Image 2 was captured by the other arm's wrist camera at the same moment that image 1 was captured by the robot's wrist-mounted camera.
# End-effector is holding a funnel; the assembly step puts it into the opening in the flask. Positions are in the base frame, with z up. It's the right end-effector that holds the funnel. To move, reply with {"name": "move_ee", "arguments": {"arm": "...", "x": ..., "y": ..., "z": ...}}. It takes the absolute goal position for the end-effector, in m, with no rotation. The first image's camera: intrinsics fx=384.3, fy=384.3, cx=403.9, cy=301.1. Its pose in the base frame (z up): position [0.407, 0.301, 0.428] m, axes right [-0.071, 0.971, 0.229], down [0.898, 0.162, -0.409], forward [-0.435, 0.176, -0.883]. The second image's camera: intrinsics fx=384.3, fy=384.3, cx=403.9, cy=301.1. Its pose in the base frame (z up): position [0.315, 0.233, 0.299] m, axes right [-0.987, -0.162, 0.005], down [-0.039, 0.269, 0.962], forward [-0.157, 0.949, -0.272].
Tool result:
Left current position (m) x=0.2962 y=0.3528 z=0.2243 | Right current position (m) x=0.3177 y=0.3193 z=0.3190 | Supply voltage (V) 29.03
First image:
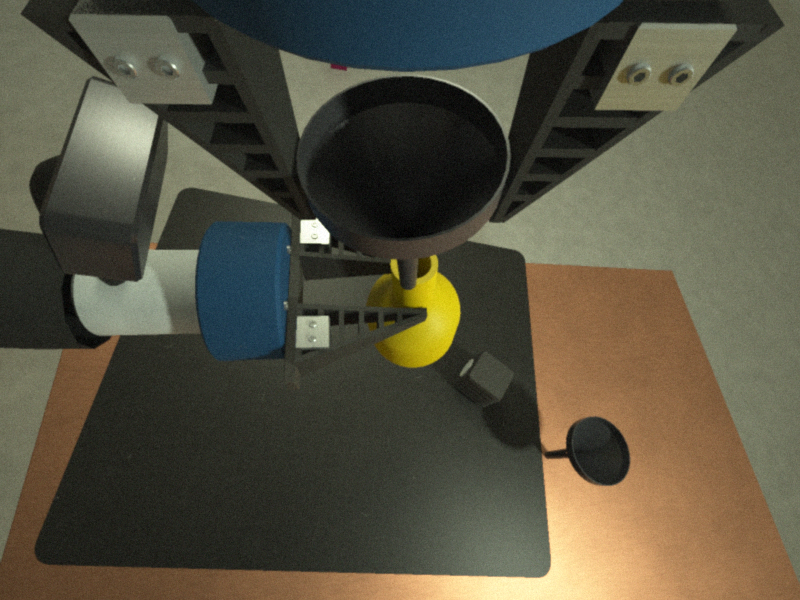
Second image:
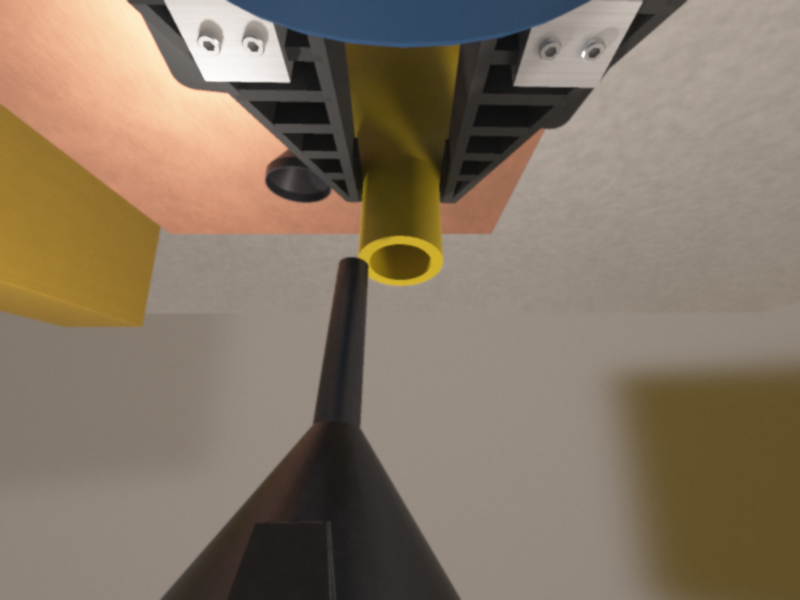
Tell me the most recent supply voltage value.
29.03 V

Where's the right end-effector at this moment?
x=0.3177 y=0.3193 z=0.3190

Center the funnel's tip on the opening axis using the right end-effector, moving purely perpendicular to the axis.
{"name": "move_ee", "arguments": {"arm": "right", "x": 0.3040, "y": 0.3215, "z": 0.3202}}

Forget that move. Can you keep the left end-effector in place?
{"name": "move_ee", "arguments": {"arm": "left", "x": 0.2962, "y": 0.3528, "z": 0.2243}}
